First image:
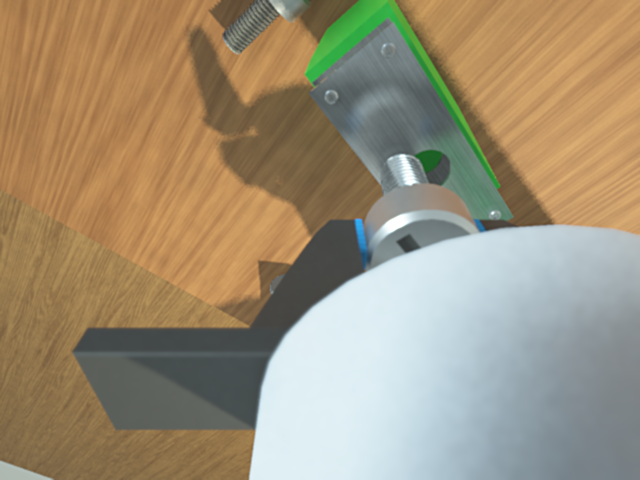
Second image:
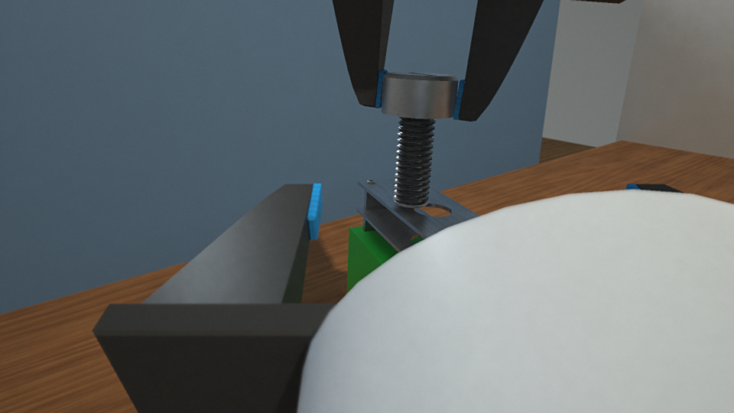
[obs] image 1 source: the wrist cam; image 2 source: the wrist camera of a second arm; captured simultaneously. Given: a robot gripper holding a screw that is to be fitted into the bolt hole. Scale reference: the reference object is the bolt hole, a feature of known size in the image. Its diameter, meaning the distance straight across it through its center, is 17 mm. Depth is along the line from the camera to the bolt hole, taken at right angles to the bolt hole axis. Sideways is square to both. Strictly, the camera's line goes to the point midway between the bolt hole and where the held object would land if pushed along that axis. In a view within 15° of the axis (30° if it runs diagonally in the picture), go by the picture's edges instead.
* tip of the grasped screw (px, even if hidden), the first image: (401, 173)
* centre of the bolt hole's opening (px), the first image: (427, 171)
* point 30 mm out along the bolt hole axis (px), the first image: (444, 211)
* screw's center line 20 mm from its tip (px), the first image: (407, 198)
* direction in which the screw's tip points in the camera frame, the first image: [0.06, -0.57, 0.82]
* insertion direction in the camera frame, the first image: [0.05, -0.57, 0.82]
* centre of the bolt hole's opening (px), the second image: (432, 209)
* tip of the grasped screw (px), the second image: (410, 202)
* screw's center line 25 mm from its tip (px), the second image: (414, 147)
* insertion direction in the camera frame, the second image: [-0.05, 0.94, 0.34]
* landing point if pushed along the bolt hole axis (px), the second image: (410, 206)
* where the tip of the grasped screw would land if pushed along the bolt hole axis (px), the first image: (400, 171)
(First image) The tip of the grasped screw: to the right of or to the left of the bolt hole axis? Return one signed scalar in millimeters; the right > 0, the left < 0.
-9
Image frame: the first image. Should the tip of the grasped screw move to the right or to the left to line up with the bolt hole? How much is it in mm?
9 mm right
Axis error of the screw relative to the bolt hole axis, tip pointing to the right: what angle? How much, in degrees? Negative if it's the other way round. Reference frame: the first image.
0
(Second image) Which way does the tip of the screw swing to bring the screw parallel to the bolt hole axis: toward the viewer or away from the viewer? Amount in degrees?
0°
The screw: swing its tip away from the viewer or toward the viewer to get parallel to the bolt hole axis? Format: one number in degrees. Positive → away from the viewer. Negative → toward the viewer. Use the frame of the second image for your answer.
0
